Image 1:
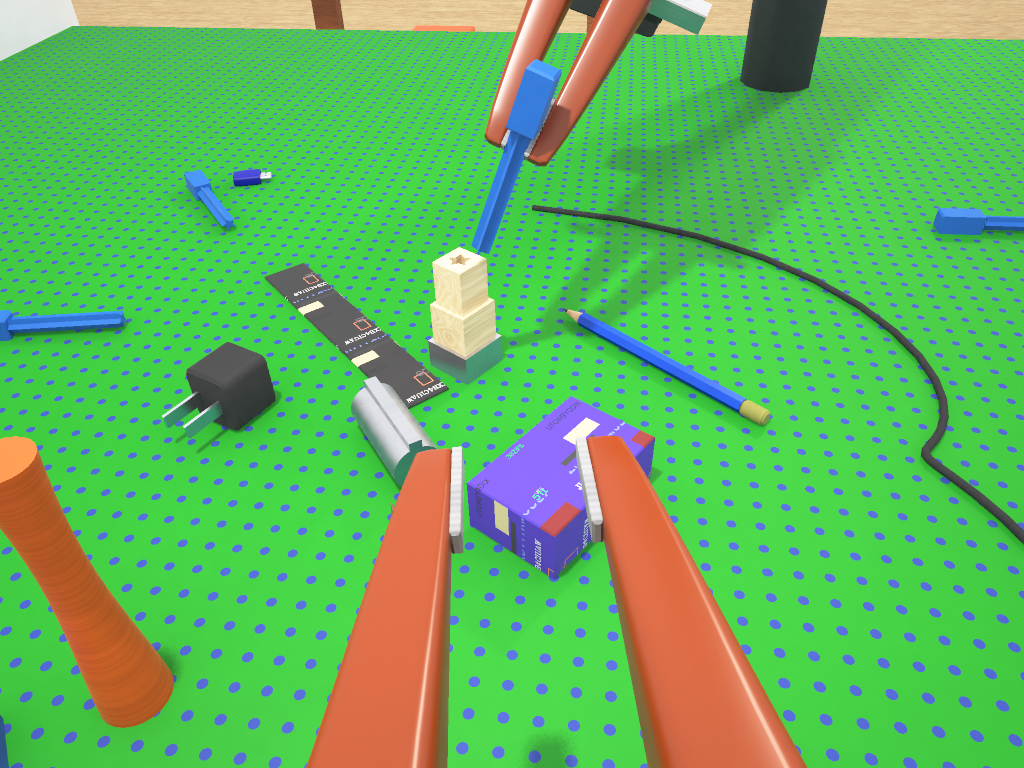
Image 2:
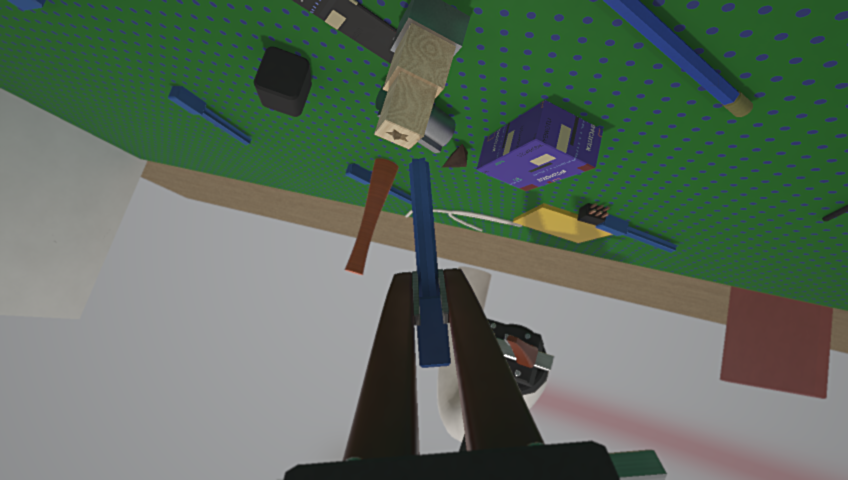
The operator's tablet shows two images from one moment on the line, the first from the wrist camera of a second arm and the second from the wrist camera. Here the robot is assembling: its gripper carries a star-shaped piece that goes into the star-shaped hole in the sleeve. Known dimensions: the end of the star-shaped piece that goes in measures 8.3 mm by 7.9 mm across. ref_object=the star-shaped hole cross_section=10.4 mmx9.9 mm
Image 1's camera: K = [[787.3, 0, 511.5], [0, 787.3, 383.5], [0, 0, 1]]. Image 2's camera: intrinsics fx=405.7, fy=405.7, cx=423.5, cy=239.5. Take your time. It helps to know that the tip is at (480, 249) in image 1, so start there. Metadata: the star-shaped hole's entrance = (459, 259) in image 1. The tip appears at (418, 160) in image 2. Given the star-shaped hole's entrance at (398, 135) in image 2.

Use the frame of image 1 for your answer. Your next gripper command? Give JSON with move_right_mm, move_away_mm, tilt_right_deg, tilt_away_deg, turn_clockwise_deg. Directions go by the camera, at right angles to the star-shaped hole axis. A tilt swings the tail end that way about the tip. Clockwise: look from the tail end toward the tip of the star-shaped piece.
{"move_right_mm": -9.4, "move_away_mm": 5.5, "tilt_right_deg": -19, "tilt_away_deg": 6, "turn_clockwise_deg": 23}
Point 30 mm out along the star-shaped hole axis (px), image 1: (454, 195)
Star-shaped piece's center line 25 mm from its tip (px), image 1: (498, 199)
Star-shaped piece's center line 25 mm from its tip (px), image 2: (423, 219)
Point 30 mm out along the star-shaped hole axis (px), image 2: (377, 204)
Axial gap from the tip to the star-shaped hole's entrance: 7.6 mm
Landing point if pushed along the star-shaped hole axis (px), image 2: (423, 143)
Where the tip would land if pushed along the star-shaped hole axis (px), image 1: (481, 264)
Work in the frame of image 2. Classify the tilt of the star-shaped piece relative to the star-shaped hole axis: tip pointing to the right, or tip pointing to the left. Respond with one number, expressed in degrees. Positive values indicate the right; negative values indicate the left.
-19
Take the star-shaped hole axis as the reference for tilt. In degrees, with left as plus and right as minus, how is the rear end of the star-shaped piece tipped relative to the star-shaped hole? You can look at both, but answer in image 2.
-19°
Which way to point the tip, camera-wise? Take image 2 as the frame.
Toward the camera.
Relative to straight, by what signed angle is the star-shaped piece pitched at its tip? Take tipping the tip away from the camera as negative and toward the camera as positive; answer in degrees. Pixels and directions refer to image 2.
-5°
